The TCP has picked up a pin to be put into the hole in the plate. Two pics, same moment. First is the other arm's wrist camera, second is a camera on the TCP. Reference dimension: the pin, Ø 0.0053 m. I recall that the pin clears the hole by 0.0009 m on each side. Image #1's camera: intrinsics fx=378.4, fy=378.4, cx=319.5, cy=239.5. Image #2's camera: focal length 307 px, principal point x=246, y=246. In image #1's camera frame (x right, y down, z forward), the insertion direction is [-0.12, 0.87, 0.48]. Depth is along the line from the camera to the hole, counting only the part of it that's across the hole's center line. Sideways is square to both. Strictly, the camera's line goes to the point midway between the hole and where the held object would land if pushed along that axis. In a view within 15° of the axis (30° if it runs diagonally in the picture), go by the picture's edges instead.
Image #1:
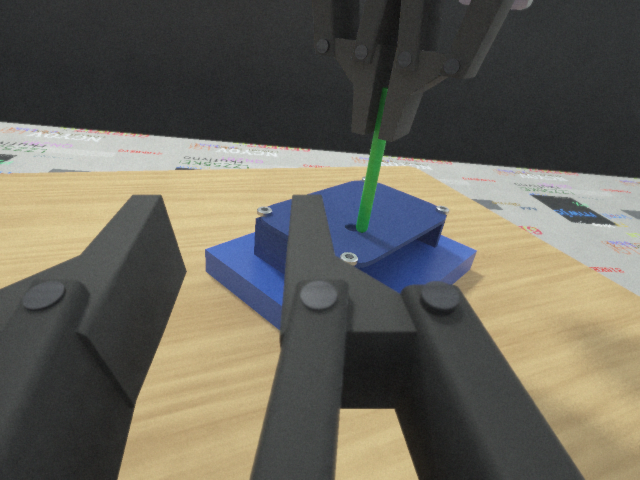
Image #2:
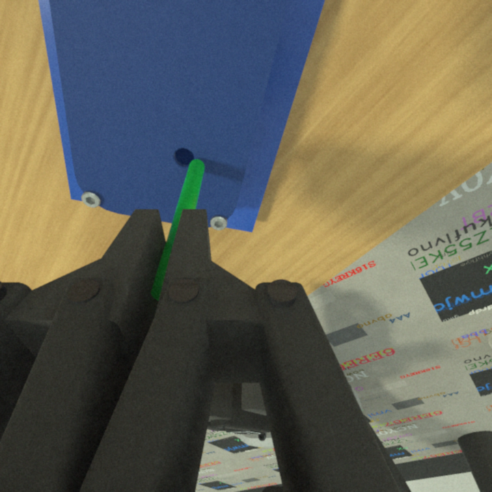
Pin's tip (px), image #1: x=360, y=232
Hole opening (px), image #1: x=353, y=227
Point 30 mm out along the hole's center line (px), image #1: x=365, y=163
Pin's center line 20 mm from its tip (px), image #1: x=369, y=190
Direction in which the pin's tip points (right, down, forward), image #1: [-0.12, 0.87, 0.48]
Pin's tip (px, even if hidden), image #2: x=197, y=163
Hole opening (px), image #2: x=184, y=158
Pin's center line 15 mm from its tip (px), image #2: x=192, y=184
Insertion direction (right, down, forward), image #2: [0.00, -0.65, 0.76]
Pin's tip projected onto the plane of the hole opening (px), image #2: x=197, y=163
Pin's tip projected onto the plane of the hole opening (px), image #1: x=360, y=232

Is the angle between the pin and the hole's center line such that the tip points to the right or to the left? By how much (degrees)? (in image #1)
0°

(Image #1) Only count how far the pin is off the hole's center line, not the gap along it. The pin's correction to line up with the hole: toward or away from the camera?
Away

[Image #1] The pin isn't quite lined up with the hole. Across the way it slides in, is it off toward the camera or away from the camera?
toward

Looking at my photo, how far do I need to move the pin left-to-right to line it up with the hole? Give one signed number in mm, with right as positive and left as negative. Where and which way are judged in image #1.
-4 mm

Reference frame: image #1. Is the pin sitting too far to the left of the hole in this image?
No
